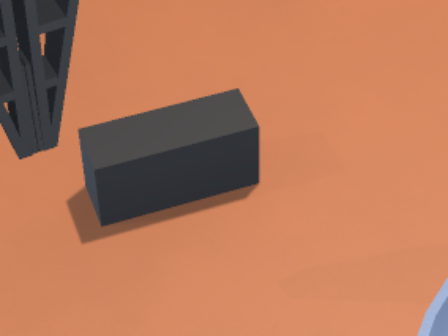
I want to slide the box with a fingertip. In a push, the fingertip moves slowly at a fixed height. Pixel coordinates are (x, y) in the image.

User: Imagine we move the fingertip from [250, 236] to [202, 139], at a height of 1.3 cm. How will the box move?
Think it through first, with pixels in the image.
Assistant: In the image, it goes mostly up.
The center of mass is at [170, 156].
The push's line passes right of the center of mass.
Pushing up, right of the center of mass, turns it counterclockwise.
Answer: It slides, and turns counterclockwise by about 35° (seen from above).
